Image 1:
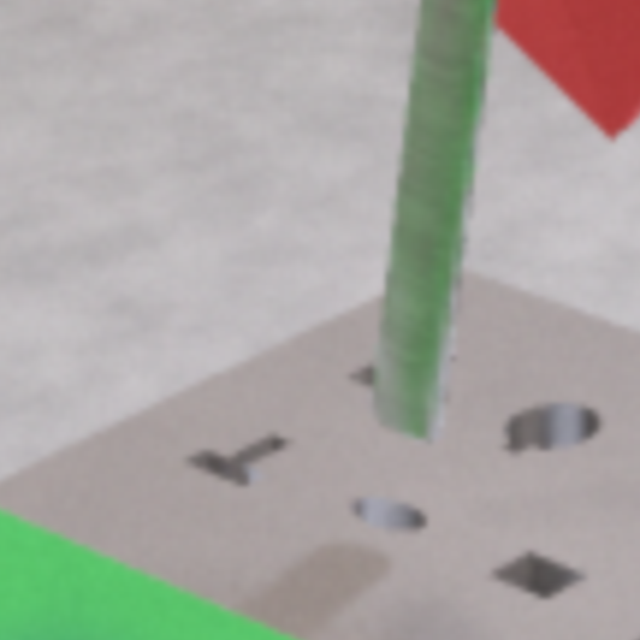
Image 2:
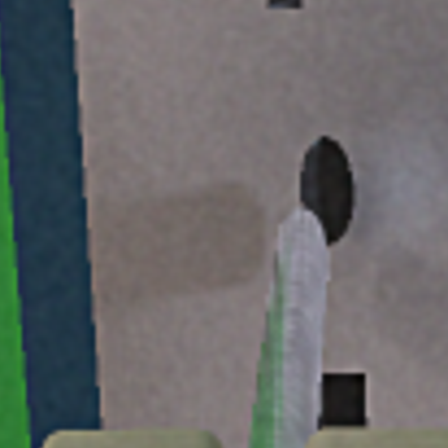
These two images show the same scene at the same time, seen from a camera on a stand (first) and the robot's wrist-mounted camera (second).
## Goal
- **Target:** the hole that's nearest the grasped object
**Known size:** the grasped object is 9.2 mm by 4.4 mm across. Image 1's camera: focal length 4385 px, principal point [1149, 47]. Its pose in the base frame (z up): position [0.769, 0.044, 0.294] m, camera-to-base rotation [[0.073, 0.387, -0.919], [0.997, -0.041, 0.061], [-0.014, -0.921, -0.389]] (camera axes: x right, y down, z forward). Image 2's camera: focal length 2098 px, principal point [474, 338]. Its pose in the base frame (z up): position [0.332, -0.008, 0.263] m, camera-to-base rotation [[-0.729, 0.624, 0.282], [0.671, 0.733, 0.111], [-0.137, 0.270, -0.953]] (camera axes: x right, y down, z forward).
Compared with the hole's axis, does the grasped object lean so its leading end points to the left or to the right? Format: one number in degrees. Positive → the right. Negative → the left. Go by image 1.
-11
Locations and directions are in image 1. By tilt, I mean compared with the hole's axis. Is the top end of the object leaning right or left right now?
Right
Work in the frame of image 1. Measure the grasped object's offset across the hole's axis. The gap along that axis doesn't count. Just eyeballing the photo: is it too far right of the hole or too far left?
It's too far right.
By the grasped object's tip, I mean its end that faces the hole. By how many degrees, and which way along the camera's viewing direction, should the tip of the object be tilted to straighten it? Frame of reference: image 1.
3° away from the camera
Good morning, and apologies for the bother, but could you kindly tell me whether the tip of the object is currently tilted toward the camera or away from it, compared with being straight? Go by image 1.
Toward
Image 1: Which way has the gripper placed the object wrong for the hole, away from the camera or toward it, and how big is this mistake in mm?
Toward the camera, 2.7 mm.
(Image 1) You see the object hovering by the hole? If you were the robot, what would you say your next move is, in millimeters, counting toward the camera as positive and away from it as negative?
-2.7 mm
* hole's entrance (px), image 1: [389, 514]
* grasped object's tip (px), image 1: [404, 427]
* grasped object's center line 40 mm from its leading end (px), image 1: [453, 38]
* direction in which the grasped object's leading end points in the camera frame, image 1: [-0.17, 0.94, 0.30]
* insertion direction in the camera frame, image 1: [0.01, 0.92, 0.39]
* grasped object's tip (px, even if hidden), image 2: [301, 259]
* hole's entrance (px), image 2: [327, 191]
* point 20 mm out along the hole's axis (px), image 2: [275, 243]
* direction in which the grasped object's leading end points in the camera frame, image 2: [-0.04, -0.35, 0.93]
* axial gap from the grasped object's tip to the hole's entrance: 10.7 mm
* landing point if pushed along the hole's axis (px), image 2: [327, 230]
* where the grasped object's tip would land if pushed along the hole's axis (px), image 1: [413, 524]
